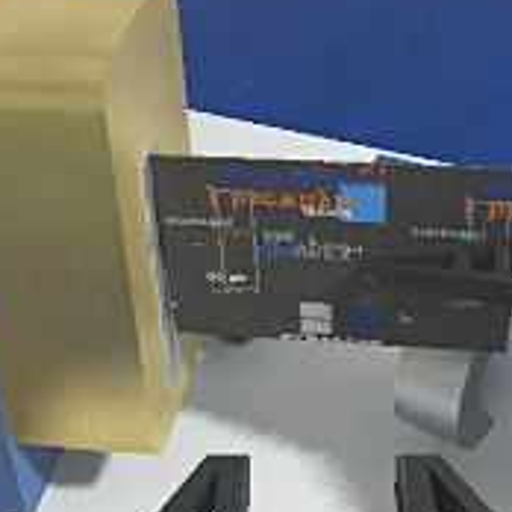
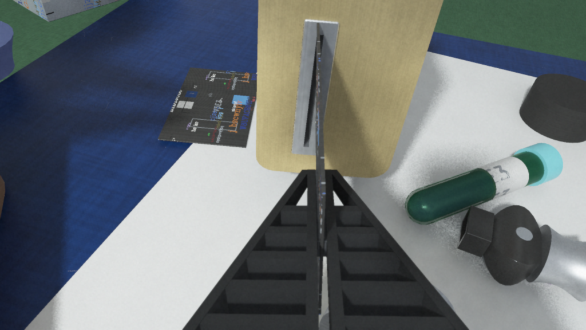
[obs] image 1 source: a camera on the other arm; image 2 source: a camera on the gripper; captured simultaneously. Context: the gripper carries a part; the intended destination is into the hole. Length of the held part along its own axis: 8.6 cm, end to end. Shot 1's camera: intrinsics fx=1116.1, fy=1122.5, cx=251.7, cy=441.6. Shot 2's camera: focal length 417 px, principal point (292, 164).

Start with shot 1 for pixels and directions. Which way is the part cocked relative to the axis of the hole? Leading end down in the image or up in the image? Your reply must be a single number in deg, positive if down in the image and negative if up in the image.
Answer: 0
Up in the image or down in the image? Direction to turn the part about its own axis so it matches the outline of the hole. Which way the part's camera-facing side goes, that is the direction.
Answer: up
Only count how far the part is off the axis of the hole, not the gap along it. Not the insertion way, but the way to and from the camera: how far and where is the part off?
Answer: 2.0 mm too close to the camera
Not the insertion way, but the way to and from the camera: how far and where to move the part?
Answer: 2.0 mm farther from the camera
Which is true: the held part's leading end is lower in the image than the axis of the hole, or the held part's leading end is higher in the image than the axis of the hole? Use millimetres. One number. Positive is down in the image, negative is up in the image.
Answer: -5.5
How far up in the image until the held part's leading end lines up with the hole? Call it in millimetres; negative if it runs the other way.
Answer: -5.5
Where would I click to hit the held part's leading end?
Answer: (163, 249)
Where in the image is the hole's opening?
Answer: (164, 272)
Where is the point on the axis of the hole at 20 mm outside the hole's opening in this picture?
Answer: (242, 276)
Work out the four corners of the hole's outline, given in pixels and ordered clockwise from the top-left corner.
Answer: (153, 168), (176, 357), (173, 363), (150, 173)
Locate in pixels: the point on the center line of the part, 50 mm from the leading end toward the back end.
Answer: (365, 259)
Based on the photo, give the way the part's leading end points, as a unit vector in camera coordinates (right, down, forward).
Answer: [-0.98, -0.08, 0.16]
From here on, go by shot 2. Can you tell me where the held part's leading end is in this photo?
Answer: (317, 85)
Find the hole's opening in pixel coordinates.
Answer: (312, 96)
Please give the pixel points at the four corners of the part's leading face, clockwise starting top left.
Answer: (316, 26), (319, 26), (317, 134), (315, 134)
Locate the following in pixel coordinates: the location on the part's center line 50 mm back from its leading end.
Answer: (319, 169)
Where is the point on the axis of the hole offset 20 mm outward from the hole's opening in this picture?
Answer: (312, 126)
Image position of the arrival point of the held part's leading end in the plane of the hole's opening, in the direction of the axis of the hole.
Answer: (317, 85)
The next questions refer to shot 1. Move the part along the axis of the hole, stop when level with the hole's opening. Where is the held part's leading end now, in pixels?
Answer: (163, 249)
